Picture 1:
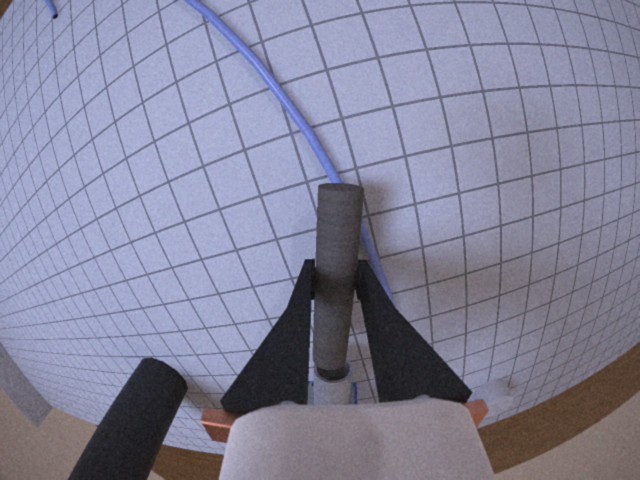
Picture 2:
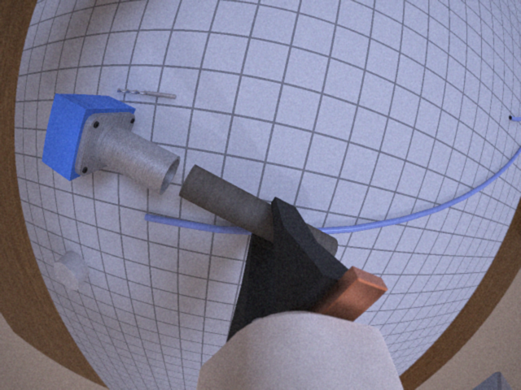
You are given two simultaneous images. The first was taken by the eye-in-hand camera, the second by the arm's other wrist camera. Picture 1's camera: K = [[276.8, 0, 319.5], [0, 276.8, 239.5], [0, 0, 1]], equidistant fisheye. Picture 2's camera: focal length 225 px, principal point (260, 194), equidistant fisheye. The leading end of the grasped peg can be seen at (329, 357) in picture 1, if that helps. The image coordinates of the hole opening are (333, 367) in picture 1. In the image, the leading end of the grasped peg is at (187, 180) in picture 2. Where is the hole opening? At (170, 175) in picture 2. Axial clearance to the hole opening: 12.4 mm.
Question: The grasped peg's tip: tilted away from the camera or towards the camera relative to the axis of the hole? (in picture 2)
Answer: towards

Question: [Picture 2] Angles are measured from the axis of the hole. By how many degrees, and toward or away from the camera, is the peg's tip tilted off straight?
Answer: 2.0 degrees, toward the camera.

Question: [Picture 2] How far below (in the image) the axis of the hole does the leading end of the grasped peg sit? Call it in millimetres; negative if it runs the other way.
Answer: -2.6

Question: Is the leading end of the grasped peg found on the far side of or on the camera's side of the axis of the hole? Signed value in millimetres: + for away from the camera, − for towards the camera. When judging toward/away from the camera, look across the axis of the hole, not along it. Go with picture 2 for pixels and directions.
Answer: -2.3

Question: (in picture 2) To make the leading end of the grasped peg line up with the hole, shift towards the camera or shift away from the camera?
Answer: away
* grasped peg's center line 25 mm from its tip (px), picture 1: (331, 331)
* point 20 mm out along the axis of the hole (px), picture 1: (334, 349)
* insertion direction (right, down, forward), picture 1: [-0.01, 0.92, 0.39]
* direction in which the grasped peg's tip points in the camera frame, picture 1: [-0.04, 0.93, 0.37]
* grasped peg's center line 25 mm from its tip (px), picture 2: (219, 197)
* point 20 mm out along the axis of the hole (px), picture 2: (195, 188)
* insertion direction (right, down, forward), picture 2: [-0.88, -0.45, -0.19]
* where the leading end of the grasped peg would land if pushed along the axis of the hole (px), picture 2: (171, 171)
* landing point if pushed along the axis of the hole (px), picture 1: (328, 368)
